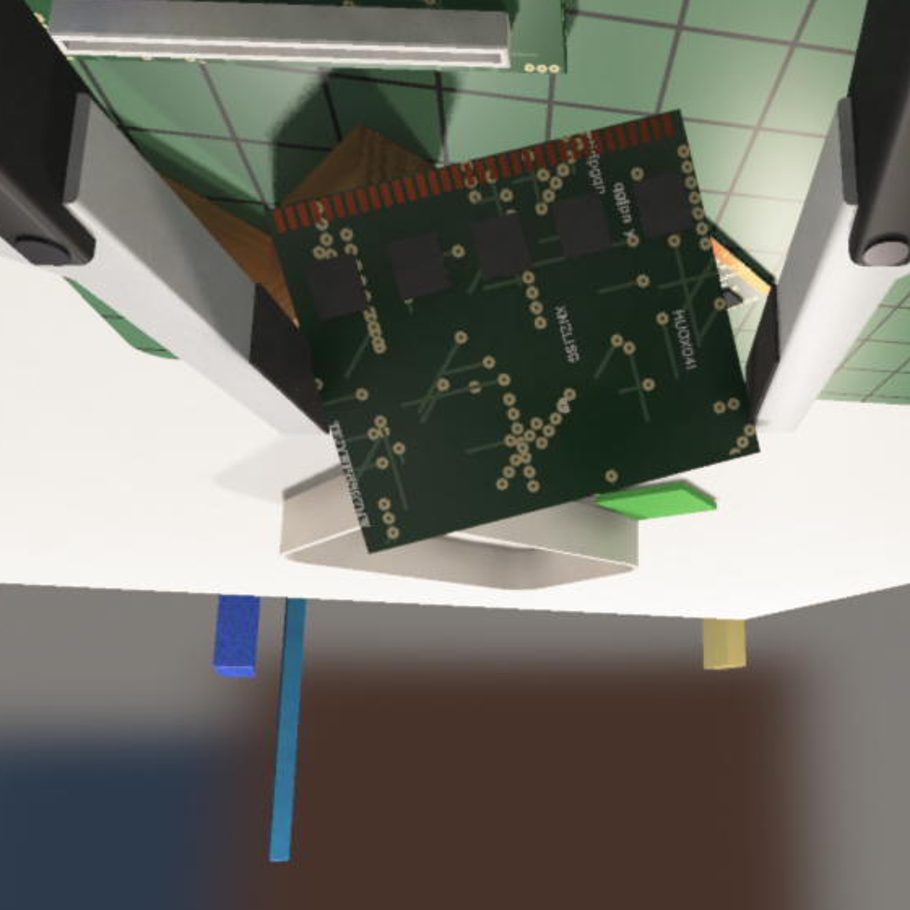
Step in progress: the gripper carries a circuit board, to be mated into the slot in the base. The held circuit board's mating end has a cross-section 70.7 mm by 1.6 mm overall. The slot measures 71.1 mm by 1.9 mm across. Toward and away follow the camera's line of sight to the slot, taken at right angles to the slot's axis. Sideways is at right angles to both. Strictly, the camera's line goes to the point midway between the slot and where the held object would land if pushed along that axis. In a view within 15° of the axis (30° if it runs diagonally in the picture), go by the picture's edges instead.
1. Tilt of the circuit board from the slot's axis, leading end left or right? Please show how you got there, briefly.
Leading end at (474, 160)
50 mm back along its center line: (553, 454)
If it were straight, that would be at (465, 447)
The difference has a component of 100.1 px right
At about 6.09 px/mm, that's 100.1 / 6.09 = 16.4 mm
Its rear end leans asin(16.4 / 50) = 19° that way, so its leading end points left
=> left

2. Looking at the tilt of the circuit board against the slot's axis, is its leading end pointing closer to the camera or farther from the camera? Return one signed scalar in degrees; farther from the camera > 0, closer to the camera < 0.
-12

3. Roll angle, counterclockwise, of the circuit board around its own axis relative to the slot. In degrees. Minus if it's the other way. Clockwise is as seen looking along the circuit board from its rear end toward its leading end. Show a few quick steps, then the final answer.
Across its leading end, its midline runs from (273, 209) to (671, 112)
Matched to the slot, that would run from (271, 207) to (670, 114)
So it's rolled about 2° counterclockwise
=> 2
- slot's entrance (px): (285, 51)
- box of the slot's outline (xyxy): [66, 40, 495, 63]
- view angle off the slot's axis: 50 degrees
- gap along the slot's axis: 18.2 mm
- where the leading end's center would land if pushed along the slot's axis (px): (477, 65)
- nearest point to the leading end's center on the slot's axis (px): (277, 149)
